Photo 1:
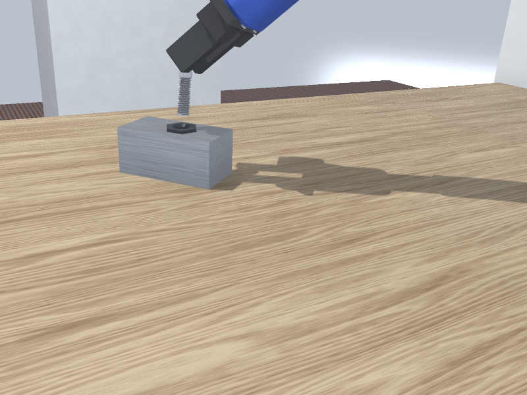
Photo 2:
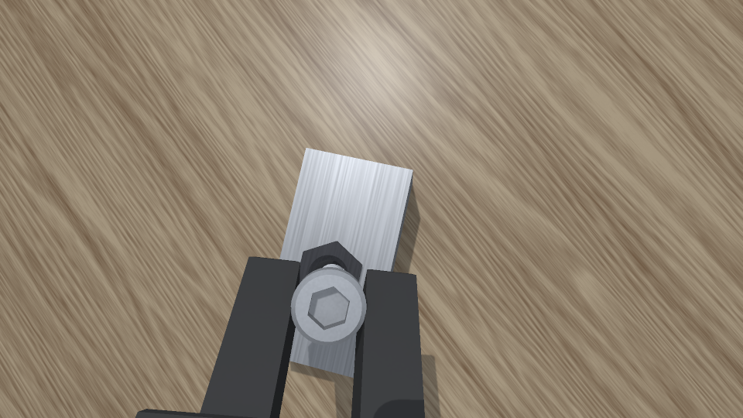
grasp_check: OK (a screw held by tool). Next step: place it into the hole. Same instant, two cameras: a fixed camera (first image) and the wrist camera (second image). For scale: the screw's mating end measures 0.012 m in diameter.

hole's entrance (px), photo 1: (181,126)
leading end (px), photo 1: (182,115)
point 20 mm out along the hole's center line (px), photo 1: (181,104)
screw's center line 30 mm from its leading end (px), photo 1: (185,81)
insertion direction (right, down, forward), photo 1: [-0.05, 0.92, 0.38]
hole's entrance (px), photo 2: (328,275)
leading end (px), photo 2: (332,278)
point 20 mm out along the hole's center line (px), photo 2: (317,279)
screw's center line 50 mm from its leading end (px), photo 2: (329,298)
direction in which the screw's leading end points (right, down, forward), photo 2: [-0.08, 0.06, 1.00]
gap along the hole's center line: 9.4 mm
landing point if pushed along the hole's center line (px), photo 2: (336,276)
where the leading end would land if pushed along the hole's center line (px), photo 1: (183,125)
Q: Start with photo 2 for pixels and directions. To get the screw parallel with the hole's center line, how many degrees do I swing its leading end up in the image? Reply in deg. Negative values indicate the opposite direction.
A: -1
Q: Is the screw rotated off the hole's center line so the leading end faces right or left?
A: left
